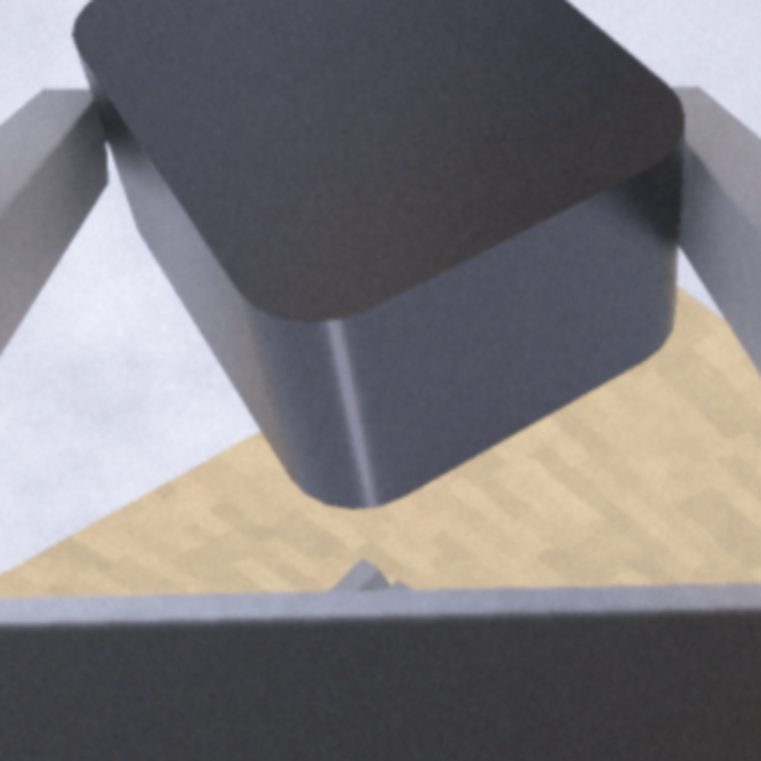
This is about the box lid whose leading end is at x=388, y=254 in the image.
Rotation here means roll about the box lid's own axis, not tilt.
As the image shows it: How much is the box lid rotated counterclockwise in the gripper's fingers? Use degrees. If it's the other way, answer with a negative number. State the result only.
+29
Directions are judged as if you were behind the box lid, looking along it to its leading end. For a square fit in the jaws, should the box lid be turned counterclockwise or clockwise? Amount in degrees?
clockwise, 29°
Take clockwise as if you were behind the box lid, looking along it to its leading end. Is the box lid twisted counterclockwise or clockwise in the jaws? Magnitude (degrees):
counterclockwise, 29°
